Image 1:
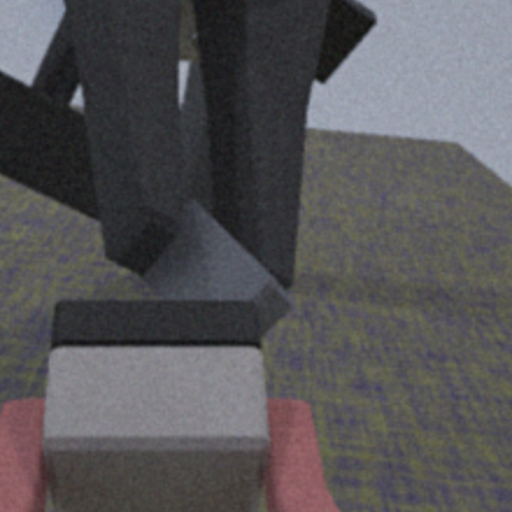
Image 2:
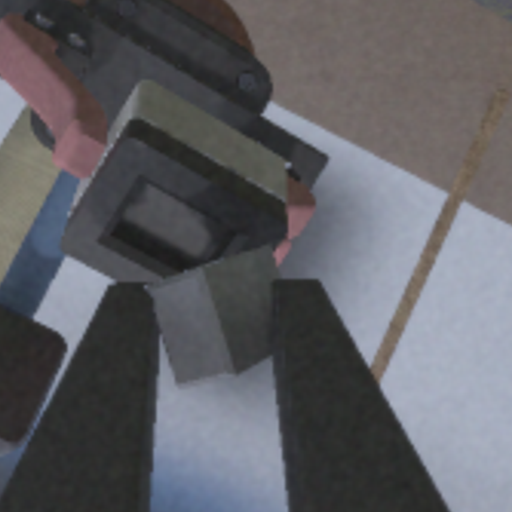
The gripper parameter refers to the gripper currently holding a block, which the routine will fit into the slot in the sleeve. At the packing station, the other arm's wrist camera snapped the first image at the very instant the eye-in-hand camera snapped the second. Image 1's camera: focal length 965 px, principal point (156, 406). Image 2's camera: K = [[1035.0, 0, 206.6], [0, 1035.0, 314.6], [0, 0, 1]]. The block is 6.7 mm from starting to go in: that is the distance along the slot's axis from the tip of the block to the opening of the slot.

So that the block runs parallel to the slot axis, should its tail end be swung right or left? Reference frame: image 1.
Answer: right
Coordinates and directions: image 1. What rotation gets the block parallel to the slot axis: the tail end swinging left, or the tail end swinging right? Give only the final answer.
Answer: right
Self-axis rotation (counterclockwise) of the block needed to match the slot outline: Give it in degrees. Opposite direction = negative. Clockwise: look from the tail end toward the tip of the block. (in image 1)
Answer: 33
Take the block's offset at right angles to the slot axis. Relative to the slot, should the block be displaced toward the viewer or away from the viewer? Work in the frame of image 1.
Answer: Toward the viewer
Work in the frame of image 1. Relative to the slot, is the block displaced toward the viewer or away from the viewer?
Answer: Away from the viewer
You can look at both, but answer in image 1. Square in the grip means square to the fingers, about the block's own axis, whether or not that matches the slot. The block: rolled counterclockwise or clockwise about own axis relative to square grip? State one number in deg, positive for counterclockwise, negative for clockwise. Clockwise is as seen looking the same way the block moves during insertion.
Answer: 18
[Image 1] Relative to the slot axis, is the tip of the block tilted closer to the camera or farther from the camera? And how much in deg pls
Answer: 2 degrees closer
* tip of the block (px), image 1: (253, 327)
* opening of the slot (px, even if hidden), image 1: (156, 352)
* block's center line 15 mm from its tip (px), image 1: (199, 271)
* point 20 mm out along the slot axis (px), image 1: (156, 255)
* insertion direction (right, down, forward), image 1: [0.00, 0.81, -0.59]
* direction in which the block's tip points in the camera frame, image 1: [0.52, 0.65, -0.55]
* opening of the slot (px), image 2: (172, 239)
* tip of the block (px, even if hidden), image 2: (261, 298)
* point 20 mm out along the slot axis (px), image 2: (161, 312)
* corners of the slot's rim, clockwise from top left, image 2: (143, 186), (236, 238), (199, 288), (108, 239)
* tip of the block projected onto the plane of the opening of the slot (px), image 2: (261, 274)
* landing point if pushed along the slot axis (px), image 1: (255, 361)
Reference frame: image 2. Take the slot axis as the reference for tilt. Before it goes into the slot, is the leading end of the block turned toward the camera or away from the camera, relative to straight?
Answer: away
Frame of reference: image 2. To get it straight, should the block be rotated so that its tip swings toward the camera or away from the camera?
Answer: Toward the camera
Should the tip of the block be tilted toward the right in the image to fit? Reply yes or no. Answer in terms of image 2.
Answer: no
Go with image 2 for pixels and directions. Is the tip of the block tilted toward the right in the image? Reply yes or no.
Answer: yes
